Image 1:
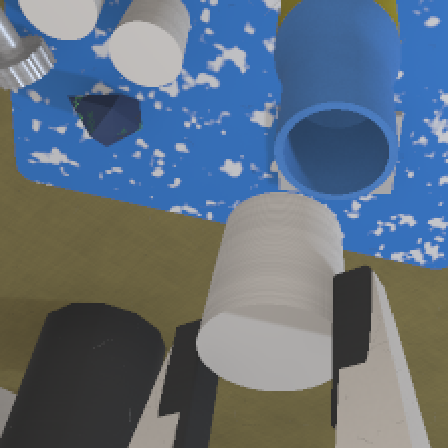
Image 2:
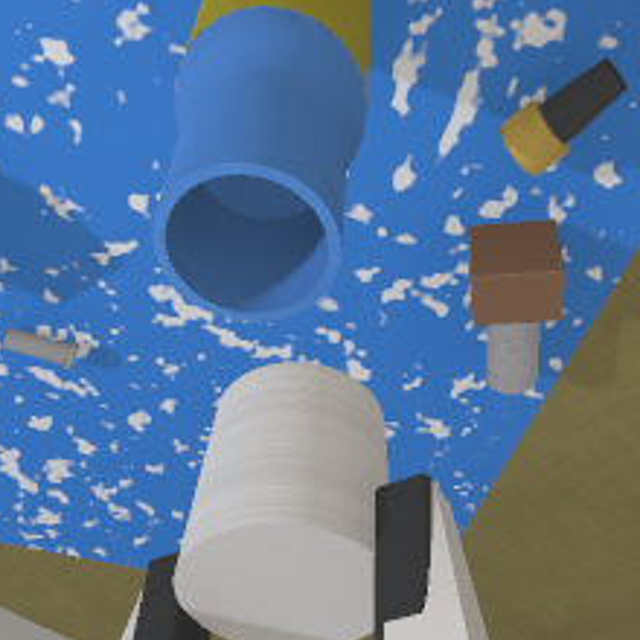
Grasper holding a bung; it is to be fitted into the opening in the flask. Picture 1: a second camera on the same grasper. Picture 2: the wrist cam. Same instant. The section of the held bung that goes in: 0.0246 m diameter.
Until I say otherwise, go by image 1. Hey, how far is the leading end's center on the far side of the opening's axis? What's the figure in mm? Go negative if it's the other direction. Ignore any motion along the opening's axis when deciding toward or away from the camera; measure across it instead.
-5
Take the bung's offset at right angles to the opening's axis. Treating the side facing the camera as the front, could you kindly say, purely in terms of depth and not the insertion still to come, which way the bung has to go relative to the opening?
Toward the back
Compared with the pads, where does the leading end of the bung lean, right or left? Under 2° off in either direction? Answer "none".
none
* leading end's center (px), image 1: (283, 235)
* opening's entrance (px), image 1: (336, 154)
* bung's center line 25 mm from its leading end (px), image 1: (274, 338)
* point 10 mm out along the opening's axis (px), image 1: (335, 182)
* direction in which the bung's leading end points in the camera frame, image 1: [0.02, -0.74, 0.67]
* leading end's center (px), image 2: (300, 425)
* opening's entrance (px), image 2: (247, 248)
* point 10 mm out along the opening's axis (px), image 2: (240, 287)
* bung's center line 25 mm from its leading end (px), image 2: (287, 574)
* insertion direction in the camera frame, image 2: [0.02, -0.74, 0.67]
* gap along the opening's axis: 33 mm
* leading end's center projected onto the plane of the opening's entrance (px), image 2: (314, 279)
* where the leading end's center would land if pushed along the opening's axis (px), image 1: (292, 134)
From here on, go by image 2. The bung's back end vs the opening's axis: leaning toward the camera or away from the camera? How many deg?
0°
